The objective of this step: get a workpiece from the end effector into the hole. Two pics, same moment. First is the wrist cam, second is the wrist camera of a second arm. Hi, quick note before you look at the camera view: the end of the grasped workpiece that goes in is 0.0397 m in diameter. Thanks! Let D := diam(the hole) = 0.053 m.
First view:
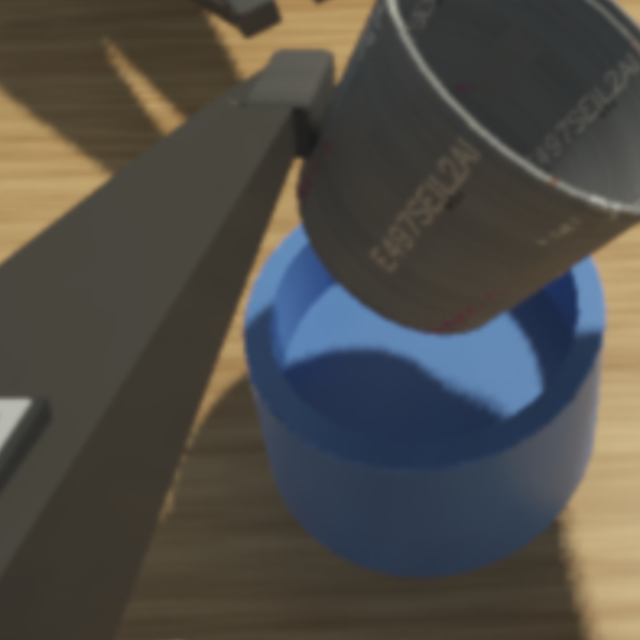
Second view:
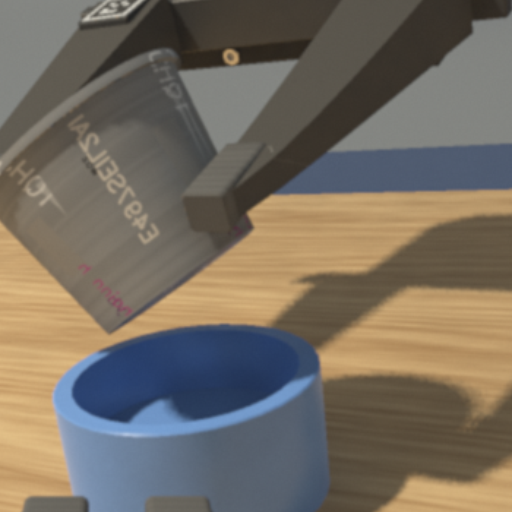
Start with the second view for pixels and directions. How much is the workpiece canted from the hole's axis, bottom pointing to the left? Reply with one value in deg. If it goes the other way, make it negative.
-26.9
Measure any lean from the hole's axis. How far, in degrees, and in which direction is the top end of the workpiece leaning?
26.9° to the left
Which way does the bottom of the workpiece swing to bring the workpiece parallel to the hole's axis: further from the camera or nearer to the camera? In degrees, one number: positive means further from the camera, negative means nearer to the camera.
+20.2
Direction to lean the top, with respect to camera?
Toward the camera.
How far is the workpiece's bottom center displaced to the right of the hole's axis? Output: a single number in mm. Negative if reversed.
+2
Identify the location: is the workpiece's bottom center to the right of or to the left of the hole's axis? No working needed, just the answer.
Right
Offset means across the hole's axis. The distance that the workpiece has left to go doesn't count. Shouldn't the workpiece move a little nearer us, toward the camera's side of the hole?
Yes
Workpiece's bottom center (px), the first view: (411, 222)
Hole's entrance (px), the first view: (426, 299)
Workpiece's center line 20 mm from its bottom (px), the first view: (477, 143)
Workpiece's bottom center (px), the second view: (180, 282)
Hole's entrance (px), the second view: (183, 372)
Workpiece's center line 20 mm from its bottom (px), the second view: (128, 208)
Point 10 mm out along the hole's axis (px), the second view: (178, 332)
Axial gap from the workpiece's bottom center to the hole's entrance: 21 mm
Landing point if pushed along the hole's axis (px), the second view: (193, 369)
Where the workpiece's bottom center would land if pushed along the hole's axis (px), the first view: (417, 309)
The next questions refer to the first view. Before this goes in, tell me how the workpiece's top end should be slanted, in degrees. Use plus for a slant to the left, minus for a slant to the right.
+32.8°
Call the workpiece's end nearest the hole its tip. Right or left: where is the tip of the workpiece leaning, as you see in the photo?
left
